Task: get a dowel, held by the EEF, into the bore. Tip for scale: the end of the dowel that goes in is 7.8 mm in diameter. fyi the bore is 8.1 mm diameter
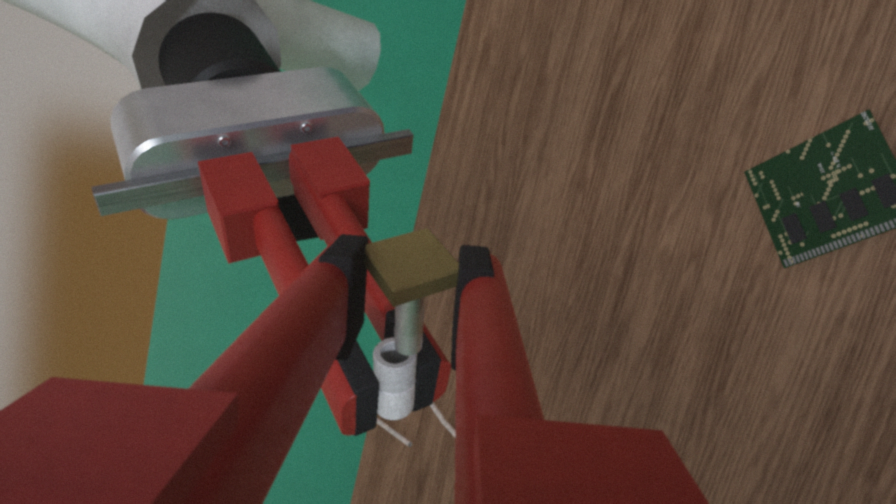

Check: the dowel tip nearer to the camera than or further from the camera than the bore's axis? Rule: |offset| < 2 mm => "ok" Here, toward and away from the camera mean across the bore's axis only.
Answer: ok
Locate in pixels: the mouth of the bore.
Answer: [395, 352]
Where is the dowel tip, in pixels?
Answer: [408, 345]
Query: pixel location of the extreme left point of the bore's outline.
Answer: [380, 351]
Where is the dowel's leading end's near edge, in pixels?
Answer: [408, 355]
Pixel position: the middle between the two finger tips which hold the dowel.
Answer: [411, 285]
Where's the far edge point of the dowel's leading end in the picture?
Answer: [408, 335]
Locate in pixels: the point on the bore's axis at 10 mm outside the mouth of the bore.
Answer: [395, 327]
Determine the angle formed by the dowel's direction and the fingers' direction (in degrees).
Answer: 66
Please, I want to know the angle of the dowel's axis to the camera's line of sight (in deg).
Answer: 43
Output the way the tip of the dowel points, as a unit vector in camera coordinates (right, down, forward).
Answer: [-0.07, 0.79, 0.61]
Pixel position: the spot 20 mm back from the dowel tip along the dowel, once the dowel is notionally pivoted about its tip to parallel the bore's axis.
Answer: [410, 292]
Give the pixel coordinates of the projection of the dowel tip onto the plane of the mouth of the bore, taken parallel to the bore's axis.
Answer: [407, 352]
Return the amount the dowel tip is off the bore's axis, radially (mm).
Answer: 4
